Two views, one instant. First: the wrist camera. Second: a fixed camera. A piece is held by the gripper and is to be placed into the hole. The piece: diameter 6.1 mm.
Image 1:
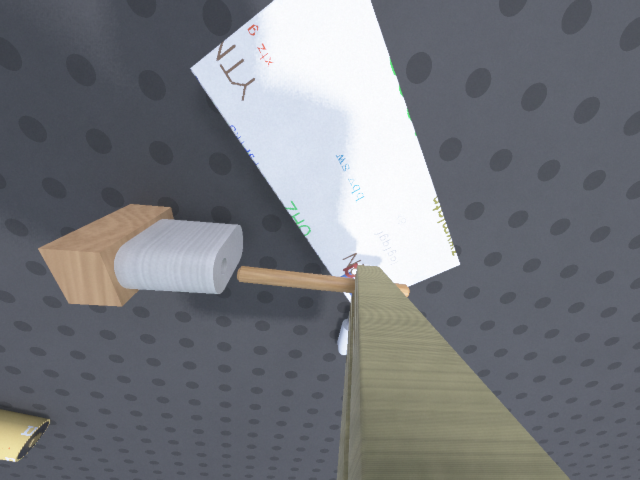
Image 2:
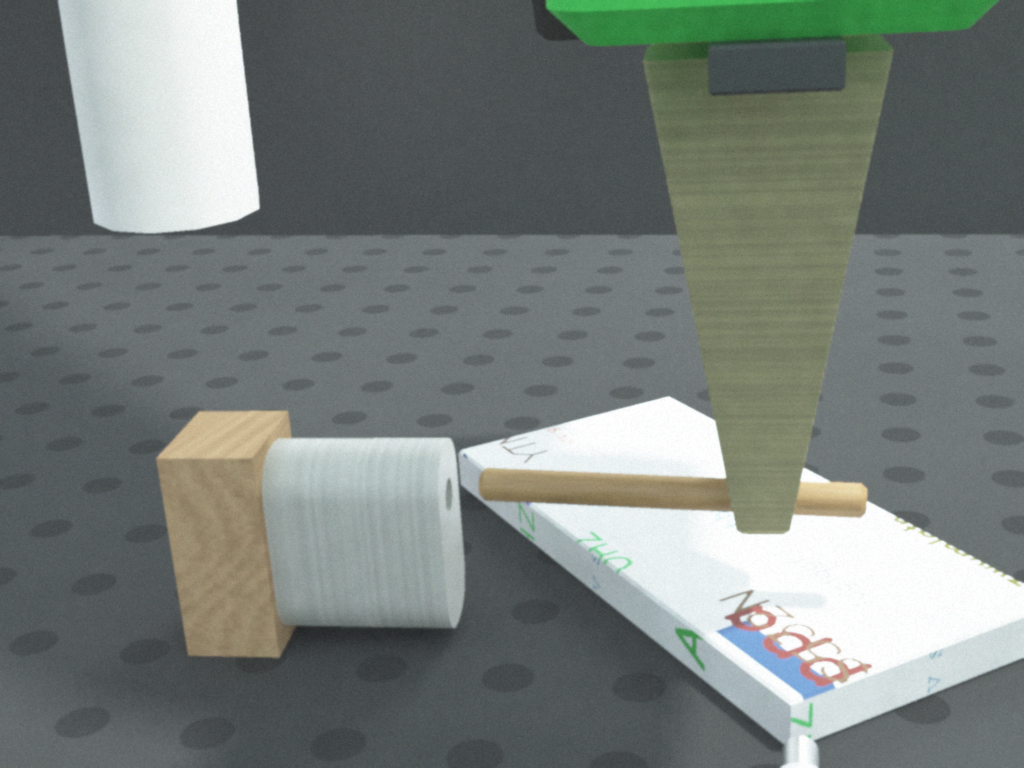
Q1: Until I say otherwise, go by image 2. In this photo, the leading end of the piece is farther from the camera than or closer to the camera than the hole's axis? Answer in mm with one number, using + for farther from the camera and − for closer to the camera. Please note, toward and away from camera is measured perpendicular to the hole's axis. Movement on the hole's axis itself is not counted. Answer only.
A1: -2

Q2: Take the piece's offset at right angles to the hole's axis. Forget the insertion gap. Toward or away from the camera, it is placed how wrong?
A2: Too much toward the camera

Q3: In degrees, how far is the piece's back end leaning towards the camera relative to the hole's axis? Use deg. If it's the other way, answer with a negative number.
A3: 3

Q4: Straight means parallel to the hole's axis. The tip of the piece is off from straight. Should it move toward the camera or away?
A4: toward

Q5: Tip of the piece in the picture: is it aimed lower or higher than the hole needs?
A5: higher

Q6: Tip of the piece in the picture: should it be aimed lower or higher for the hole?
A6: lower
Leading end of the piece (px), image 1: (238, 273)
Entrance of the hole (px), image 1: (224, 266)
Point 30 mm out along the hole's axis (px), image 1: (300, 271)
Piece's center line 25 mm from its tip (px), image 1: (303, 280)
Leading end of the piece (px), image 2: (481, 483)
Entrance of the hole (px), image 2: (449, 495)
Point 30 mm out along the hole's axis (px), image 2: (610, 495)
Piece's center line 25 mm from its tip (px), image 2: (616, 490)
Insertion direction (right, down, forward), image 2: [-0.99, 0.01, 0.15]
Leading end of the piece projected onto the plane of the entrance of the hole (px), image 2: (447, 483)
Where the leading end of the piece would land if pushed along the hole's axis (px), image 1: (221, 272)

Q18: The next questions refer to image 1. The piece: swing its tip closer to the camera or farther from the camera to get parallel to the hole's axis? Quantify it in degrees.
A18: 3° farther

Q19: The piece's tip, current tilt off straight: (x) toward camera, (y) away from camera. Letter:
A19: x
